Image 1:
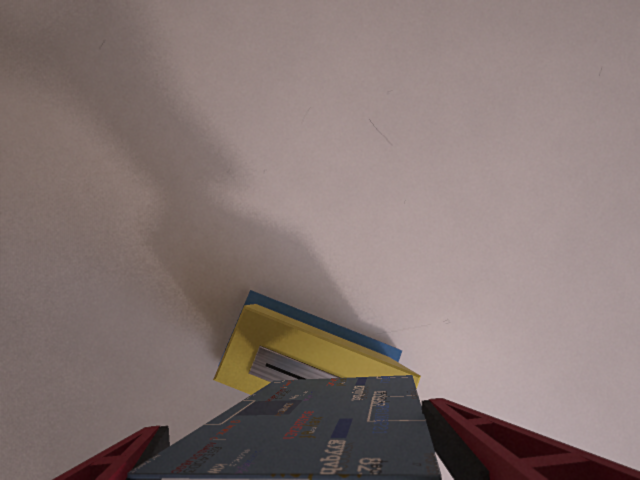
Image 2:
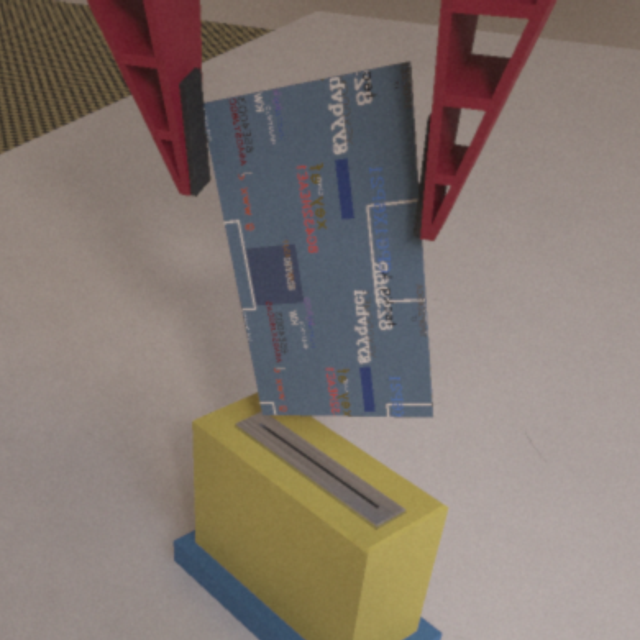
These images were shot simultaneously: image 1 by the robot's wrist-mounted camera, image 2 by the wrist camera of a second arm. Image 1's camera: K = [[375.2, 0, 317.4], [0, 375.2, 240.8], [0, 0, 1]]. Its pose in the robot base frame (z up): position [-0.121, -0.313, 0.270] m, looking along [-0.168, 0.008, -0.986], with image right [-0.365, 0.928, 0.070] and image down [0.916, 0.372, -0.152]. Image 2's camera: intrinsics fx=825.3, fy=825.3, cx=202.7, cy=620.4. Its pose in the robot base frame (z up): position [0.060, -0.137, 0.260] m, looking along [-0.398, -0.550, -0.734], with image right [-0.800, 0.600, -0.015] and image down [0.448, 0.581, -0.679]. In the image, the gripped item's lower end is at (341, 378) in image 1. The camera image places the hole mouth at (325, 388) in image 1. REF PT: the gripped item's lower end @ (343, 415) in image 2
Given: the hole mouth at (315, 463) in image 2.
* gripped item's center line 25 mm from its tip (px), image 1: (330, 393)
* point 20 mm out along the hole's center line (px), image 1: (330, 401)
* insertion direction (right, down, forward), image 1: [-0.07, 0.15, 0.99]
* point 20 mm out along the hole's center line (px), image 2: (321, 407)
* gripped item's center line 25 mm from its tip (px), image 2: (332, 334)
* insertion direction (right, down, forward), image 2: [0.02, 0.68, 0.73]
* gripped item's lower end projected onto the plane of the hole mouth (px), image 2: (338, 456)
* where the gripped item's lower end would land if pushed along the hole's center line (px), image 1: (336, 371)

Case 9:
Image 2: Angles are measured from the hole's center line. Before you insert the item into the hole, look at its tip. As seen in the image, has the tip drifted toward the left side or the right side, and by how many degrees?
The right side, 14 degrees

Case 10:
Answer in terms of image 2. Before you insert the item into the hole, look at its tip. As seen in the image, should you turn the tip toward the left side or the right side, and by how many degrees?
The left side, 14 degrees

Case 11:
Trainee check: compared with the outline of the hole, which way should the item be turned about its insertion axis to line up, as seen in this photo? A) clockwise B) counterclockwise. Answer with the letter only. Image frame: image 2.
A

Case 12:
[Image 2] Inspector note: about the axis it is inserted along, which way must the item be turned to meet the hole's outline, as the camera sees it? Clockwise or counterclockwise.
clockwise

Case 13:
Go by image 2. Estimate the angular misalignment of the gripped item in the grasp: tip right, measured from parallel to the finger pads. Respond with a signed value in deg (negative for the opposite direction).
15

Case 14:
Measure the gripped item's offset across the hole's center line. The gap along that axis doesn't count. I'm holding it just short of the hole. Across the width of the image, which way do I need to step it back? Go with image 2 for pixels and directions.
To the left.

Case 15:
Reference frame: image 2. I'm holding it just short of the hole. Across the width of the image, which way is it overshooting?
To the right.

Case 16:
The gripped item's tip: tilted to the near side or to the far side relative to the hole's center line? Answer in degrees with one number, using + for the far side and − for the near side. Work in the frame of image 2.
-7

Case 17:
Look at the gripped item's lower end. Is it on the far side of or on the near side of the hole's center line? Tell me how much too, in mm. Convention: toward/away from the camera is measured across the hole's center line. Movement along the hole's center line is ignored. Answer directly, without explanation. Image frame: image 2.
4.5 mm to the far side
